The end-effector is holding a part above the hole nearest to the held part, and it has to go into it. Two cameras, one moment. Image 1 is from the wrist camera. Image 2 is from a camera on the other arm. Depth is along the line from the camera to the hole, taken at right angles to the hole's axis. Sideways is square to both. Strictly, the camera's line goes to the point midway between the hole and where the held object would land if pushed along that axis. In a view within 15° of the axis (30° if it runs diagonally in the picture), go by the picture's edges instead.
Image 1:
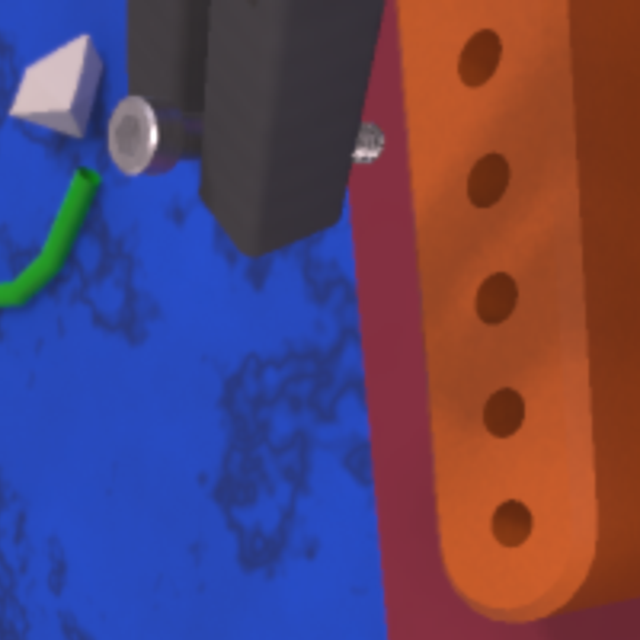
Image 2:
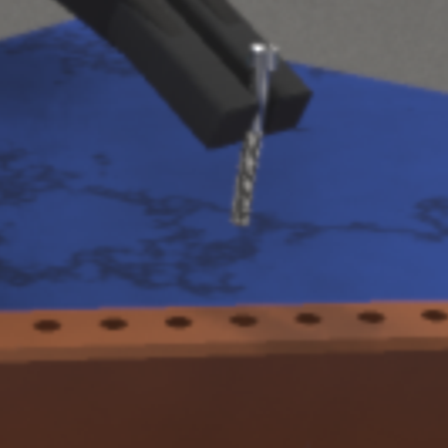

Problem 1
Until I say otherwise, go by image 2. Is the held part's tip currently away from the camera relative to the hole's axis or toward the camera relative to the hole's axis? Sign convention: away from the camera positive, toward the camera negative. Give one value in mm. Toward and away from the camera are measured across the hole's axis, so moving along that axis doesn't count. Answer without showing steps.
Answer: 0

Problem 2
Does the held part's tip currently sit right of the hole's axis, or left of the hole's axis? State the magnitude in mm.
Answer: left, 1 mm

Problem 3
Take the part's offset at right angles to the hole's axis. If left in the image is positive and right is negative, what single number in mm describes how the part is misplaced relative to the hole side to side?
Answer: +1 mm

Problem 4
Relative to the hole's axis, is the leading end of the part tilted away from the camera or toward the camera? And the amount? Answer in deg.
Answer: toward, 5 degrees

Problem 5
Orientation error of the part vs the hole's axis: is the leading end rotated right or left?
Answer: left

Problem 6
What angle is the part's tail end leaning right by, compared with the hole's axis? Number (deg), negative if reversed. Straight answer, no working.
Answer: 6

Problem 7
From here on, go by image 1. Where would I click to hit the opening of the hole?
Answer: (487, 180)

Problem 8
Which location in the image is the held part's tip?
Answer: (369, 143)

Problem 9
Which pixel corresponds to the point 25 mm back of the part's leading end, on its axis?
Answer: (154, 136)

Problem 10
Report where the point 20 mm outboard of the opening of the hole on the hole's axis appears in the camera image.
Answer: (338, 155)

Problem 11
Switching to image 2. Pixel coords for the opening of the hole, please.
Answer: (243, 320)

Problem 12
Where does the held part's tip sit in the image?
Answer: (239, 223)

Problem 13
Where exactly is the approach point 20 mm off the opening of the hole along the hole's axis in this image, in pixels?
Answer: (248, 199)

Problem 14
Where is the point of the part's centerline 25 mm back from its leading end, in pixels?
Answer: (263, 63)

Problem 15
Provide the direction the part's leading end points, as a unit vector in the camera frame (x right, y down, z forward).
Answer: [-0.14, 0.96, 0.25]

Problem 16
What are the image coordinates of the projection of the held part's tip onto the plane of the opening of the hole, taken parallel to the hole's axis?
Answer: (235, 320)

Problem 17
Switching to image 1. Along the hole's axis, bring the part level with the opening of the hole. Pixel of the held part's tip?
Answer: (487, 165)

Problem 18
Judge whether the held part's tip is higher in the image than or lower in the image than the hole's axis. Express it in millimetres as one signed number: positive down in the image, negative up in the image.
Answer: -1

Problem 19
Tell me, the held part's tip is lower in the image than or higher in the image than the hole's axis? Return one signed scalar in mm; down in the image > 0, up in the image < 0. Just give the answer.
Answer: -1
